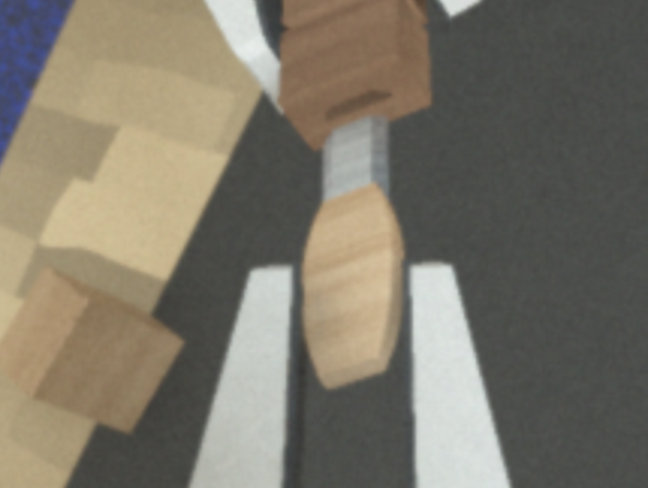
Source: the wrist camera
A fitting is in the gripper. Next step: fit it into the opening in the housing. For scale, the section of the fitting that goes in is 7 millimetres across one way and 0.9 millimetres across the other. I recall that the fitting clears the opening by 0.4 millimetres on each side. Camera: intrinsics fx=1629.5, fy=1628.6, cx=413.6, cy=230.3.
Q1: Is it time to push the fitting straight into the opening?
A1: Yes. It's lined up and straight, so guide it straight in.
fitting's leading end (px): (353, 125)
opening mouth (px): (354, 104)
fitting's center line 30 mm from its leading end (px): (352, 362)
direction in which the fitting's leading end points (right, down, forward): [-0.02, -0.72, 0.69]
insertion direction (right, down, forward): [-0.02, -0.72, 0.69]
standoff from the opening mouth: 3 mm
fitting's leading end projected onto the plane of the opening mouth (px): (353, 104)
